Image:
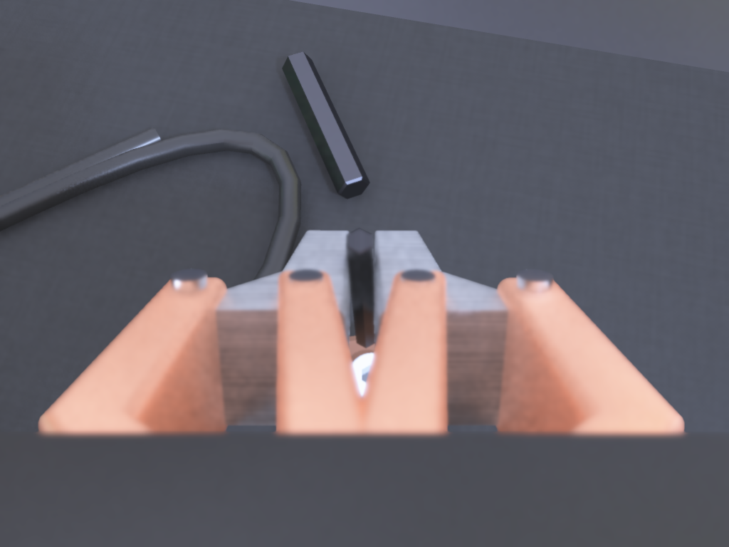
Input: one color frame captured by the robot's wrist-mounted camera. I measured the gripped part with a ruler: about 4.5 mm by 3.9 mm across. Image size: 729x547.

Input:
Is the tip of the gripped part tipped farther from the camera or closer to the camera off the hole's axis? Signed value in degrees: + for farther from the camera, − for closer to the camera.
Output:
0
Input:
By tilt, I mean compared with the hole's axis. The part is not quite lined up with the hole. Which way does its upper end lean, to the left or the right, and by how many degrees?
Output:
To the left, 2°
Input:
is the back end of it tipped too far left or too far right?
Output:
left
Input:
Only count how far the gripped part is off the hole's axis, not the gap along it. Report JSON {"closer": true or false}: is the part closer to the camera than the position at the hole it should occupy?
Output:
{"closer": false}
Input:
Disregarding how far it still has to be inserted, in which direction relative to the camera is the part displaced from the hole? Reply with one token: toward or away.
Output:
away
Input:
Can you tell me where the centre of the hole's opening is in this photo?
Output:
[371, 374]
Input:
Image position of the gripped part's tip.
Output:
[366, 338]
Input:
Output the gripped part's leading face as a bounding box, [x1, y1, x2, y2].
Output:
[356, 328, 375, 348]
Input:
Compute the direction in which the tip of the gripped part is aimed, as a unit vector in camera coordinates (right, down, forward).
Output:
[0.03, 0.43, 0.90]
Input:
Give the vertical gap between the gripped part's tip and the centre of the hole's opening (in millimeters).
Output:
16.7
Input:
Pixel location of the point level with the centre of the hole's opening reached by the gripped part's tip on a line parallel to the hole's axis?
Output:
[365, 363]
